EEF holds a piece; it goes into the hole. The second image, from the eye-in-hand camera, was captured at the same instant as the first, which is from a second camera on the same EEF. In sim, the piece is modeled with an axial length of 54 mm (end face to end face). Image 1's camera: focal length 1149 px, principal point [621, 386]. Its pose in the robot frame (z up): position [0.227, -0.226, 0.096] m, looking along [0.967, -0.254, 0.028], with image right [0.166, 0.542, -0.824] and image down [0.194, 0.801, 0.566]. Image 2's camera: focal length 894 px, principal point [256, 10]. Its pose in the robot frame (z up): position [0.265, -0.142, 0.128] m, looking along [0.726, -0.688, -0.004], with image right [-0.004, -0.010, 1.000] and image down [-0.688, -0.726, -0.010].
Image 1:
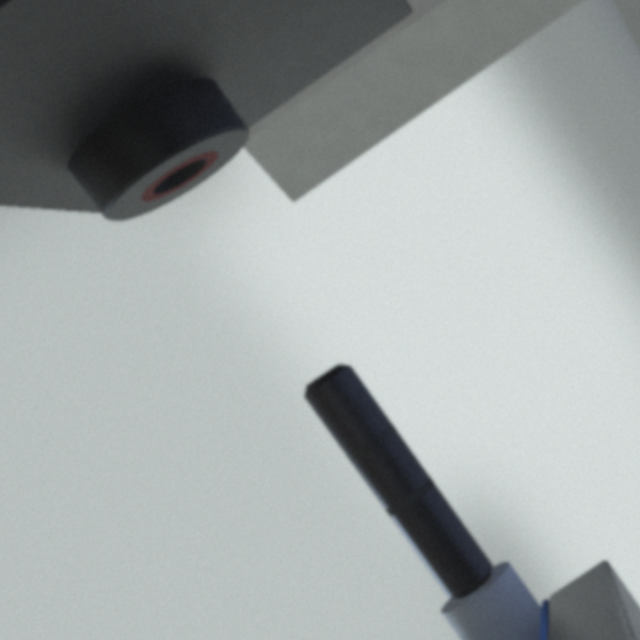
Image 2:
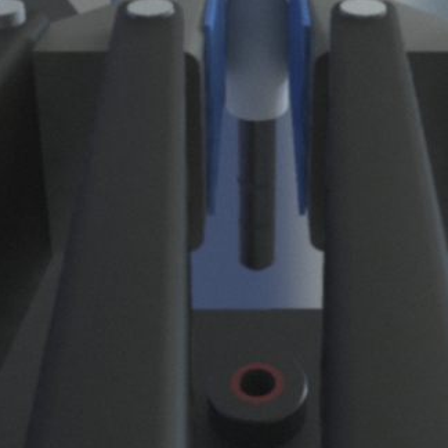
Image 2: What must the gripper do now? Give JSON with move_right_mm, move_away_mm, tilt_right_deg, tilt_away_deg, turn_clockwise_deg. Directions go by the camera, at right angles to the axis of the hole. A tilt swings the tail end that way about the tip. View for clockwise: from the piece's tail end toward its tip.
{"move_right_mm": -0.2, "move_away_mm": 0.0, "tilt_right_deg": -1, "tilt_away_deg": 0, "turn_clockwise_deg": 0}
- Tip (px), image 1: [322, 374]
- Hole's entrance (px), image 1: [180, 176]
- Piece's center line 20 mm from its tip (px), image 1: [425, 517]
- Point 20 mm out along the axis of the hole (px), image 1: [289, 326]
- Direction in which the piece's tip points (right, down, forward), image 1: [-0.56, -0.82, -0.13]
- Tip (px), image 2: [256, 262]
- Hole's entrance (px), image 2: [257, 382]
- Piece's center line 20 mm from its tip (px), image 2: [256, 160]
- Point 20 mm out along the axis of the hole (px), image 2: [255, 293]
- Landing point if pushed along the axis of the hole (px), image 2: [258, 382]
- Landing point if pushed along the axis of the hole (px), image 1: [178, 177]
